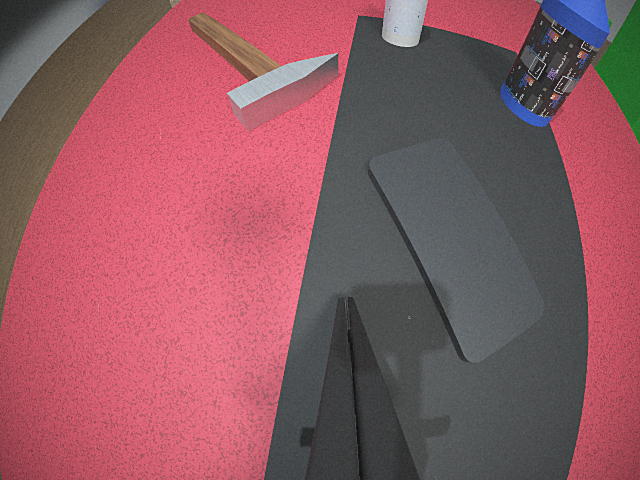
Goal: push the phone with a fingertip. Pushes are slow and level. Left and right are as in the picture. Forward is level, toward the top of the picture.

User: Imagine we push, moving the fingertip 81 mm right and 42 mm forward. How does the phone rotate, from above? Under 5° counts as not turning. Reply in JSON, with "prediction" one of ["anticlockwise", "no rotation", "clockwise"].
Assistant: {"prediction": "no rotation"}

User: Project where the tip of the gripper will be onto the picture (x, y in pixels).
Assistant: [461, 236]

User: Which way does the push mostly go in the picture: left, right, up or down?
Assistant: right

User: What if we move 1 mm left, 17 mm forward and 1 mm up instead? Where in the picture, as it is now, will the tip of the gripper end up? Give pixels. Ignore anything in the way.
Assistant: [343, 274]
